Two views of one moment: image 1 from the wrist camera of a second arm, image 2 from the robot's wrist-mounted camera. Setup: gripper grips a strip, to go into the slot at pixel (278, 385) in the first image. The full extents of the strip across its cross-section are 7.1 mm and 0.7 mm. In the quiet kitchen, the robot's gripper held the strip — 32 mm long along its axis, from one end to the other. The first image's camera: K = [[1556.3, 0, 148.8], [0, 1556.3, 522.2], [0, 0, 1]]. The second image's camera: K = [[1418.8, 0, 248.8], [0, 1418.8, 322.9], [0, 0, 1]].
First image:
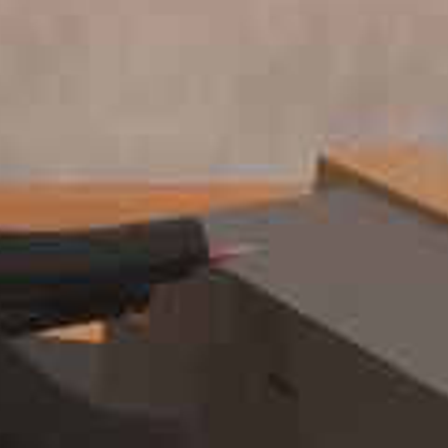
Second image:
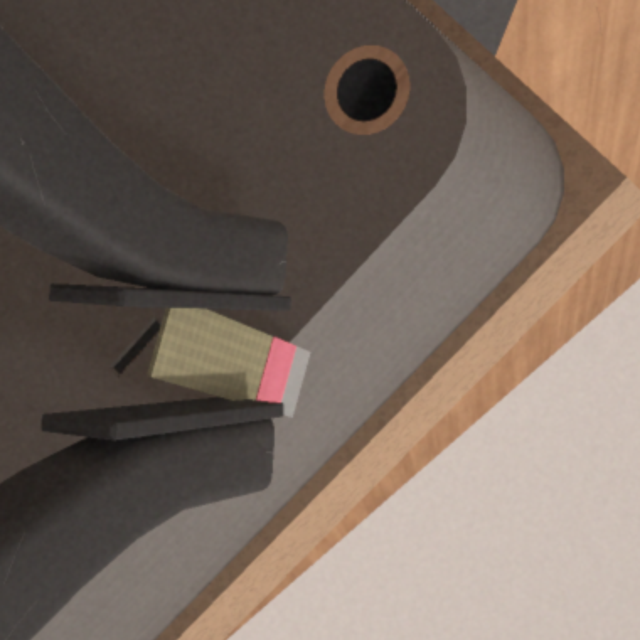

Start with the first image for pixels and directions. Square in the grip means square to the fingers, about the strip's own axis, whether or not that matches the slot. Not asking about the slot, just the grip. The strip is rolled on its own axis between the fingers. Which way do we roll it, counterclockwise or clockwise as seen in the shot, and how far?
Counterclockwise, 9°
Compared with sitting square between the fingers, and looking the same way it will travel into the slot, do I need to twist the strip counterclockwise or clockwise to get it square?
counterclockwise
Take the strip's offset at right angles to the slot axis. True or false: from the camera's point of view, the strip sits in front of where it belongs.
False
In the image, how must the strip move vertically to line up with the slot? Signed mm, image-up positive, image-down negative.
-20.2 mm
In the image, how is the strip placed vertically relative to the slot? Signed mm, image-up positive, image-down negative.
+20.2 mm
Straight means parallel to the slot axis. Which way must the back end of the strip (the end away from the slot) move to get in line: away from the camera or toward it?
Toward it
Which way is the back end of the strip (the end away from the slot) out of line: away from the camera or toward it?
Away from the camera
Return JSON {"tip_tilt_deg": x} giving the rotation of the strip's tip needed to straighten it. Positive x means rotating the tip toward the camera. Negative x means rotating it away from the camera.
{"tip_tilt_deg": -5}
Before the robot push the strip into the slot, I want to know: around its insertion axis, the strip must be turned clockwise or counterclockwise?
Clockwise
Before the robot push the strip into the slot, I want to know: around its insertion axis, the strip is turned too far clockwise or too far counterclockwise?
Too far counterclockwise
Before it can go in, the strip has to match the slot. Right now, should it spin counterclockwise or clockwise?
clockwise
